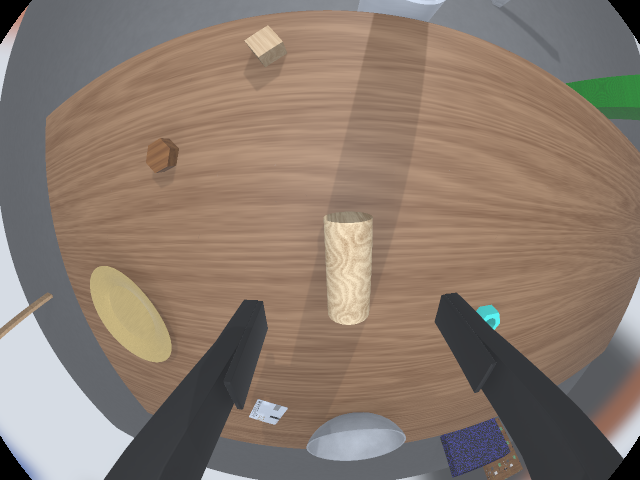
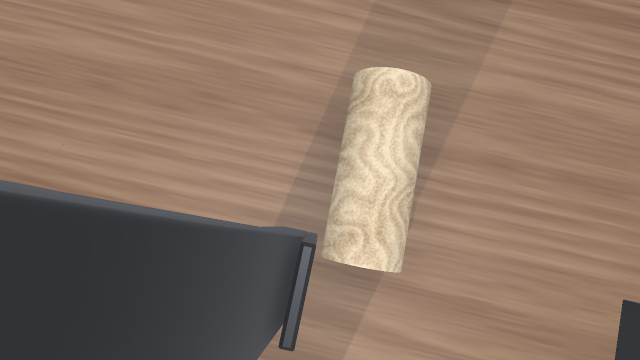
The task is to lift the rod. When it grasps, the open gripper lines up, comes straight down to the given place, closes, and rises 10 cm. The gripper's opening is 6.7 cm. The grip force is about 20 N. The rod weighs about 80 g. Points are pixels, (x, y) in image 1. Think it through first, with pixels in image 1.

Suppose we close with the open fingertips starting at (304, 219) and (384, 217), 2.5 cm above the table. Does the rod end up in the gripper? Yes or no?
Way in: clear.
The fingers overlap it by 1.7 cm from their tips.
Width at the pads: 4.0 cm
Once gripped, the pads press on it about 15° from head-on.
Weight: about 80 g
Center of mass: (348, 268), 4.7 cm horizontally from the middle of where it's gripped
The pads can hold that.
Answer: Yes
